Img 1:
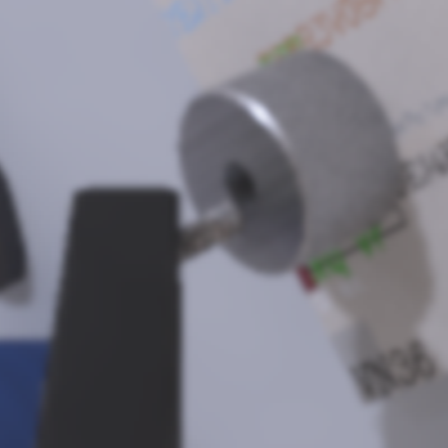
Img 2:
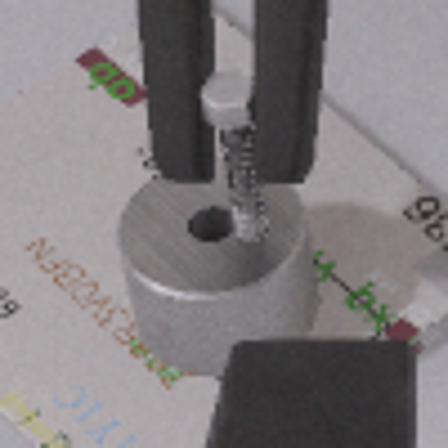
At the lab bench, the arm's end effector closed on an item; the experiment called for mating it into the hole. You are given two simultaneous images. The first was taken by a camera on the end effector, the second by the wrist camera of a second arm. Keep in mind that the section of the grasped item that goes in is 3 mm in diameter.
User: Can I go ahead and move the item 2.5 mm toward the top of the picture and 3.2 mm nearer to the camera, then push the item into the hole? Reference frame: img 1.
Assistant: No. Swing the item's rear end 2.5° further from the camera, pivoting on its tip. Then make that move, and guide it straight in.
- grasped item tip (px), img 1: (232, 219)
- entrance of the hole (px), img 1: (239, 184)
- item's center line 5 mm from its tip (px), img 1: (191, 240)
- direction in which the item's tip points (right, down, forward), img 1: [0.72, -0.34, 0.61]
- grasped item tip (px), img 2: (252, 229)
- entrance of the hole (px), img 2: (211, 224)
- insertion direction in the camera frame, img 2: [0.06, 0.55, 0.83]
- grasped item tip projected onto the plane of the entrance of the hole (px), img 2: (253, 231)
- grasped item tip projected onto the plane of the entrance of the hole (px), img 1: (233, 218)
